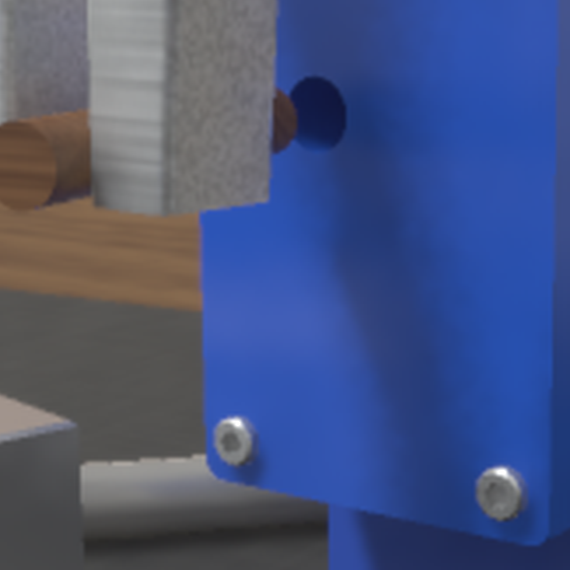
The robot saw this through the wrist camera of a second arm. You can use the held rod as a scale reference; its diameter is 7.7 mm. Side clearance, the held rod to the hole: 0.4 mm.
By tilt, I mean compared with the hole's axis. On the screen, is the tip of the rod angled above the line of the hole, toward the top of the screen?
Yes
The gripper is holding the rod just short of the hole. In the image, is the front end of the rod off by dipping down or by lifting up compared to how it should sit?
up
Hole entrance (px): (316, 114)
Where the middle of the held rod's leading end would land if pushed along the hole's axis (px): (314, 114)
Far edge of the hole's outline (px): (286, 117)
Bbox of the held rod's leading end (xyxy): [233, 83, 296, 155]
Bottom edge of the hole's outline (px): (320, 152)
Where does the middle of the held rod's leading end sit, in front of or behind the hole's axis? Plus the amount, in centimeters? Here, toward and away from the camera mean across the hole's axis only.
0.0 cm
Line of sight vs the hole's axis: 38 deg
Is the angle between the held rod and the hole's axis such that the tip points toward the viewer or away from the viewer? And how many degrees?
11 deg away
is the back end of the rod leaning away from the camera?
no
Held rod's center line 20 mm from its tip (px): (163, 138)
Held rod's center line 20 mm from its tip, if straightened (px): (132, 133)
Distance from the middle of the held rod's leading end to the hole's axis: 0.0 cm
